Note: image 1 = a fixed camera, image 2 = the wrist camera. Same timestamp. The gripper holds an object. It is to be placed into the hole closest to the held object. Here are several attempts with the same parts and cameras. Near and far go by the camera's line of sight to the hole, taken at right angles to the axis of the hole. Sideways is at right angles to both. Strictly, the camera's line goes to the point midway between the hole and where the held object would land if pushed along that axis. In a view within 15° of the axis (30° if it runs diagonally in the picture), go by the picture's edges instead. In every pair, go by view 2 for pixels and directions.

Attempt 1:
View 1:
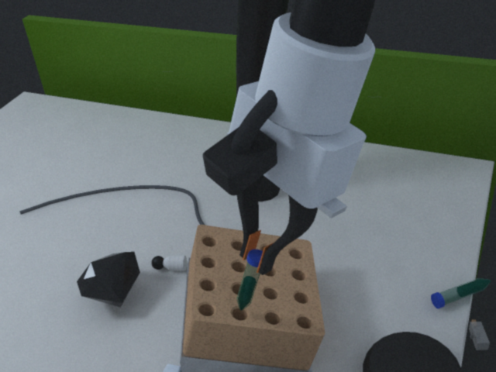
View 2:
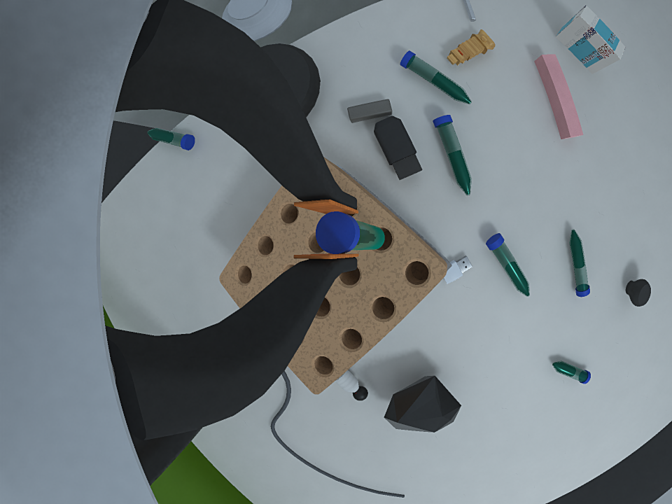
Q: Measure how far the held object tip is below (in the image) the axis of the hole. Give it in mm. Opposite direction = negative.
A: 0.0
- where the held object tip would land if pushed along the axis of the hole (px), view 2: (380, 238)
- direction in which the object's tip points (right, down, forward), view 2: [0.38, -0.01, 0.93]

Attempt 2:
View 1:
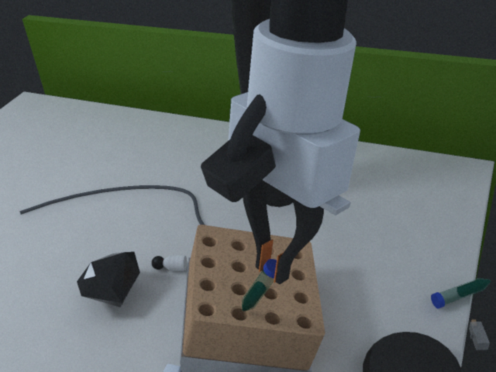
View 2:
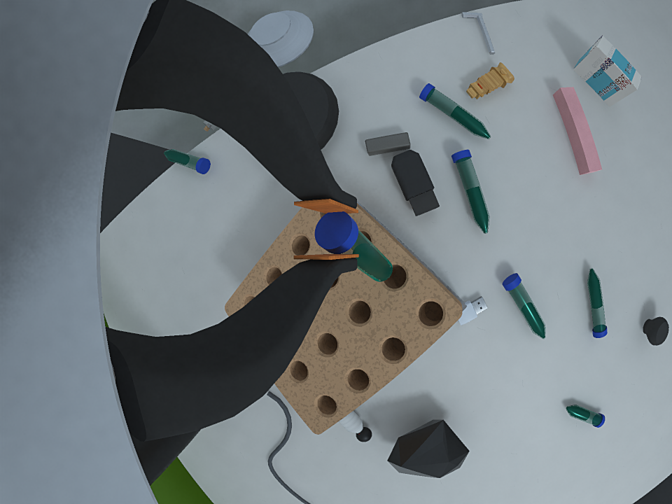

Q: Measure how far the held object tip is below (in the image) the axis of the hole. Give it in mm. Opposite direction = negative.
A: -0.6
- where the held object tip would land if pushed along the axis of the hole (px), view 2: (388, 275)
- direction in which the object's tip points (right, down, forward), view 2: [0.46, 0.33, 0.83]

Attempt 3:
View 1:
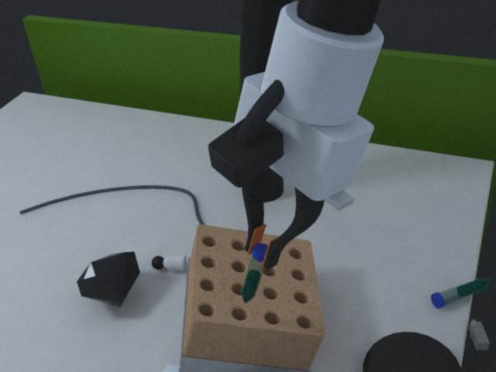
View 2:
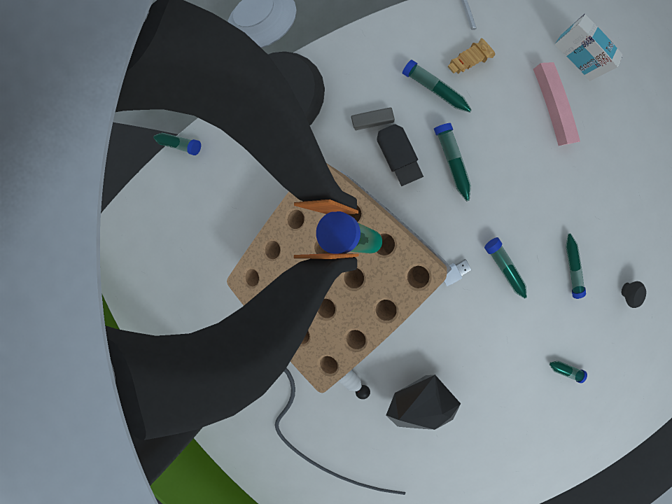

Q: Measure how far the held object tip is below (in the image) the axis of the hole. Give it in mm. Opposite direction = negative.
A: -0.8
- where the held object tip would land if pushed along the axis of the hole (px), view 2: (380, 243)
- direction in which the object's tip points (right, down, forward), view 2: [0.35, 0.03, 0.94]

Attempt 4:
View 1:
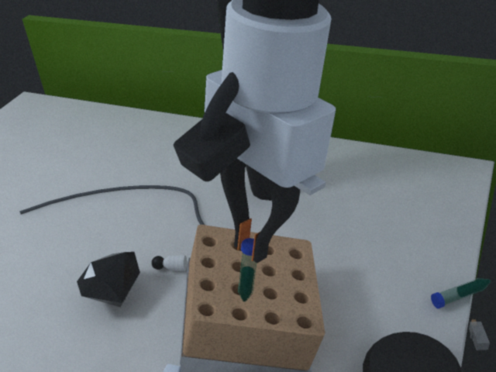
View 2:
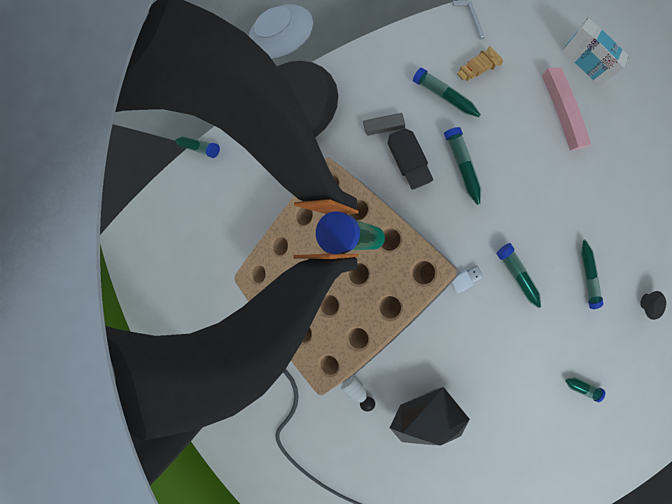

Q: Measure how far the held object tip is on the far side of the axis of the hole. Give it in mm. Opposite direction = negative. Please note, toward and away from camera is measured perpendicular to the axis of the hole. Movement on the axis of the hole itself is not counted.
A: 2.3
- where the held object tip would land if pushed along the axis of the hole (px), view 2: (384, 241)
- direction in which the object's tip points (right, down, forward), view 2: [0.38, -0.01, 0.93]
